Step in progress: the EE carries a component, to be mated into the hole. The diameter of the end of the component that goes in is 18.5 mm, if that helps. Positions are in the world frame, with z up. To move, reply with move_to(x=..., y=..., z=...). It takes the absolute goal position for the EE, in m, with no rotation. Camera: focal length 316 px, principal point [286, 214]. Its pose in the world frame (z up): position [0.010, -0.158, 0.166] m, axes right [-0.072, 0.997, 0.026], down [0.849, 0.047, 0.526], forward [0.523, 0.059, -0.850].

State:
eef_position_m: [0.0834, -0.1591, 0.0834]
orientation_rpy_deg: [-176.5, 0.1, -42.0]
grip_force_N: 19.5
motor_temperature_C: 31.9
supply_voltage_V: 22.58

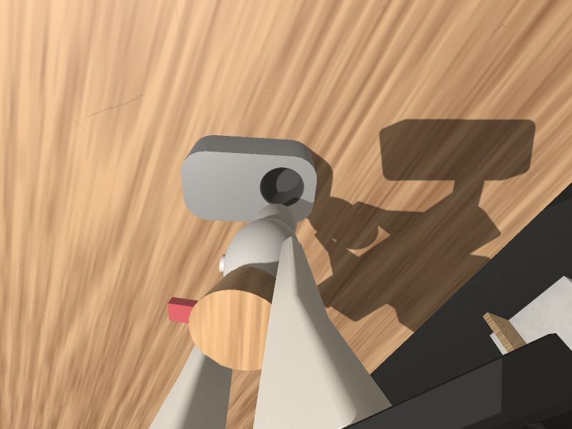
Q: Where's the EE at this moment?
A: [0.0834, -0.1591, 0.0834]

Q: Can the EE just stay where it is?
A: move_to(x=0.0834, y=-0.1591, z=0.0834)

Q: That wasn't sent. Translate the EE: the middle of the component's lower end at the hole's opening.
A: move_to(x=0.0758, y=-0.1574, z=0.0655)
